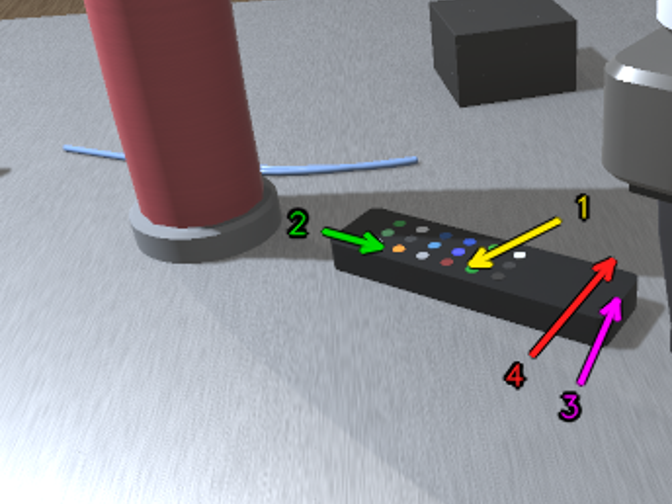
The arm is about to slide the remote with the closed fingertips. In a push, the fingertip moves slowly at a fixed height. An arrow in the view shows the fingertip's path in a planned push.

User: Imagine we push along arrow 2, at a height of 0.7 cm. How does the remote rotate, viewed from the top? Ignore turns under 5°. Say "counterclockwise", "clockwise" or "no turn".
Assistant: no turn
